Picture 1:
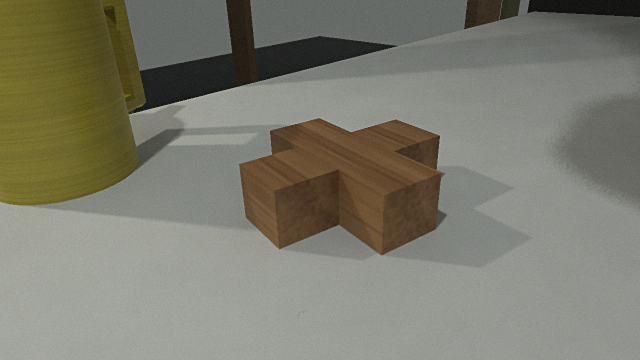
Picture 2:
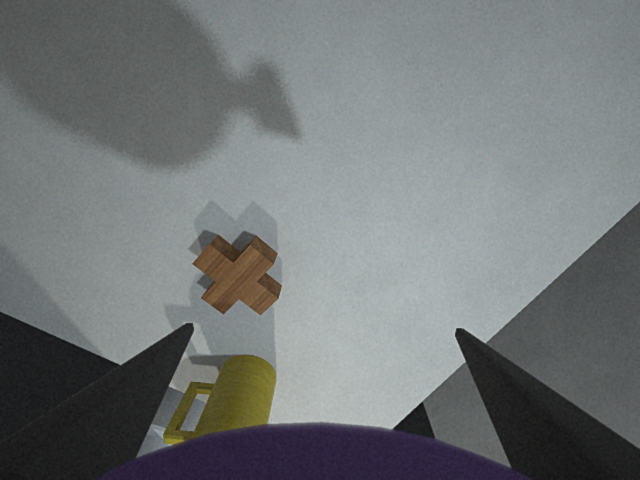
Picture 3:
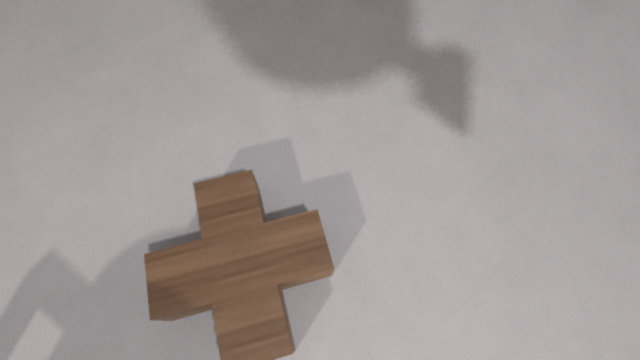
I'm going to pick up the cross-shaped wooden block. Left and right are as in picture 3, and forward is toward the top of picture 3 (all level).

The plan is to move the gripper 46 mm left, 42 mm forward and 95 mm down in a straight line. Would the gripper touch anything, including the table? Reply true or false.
false
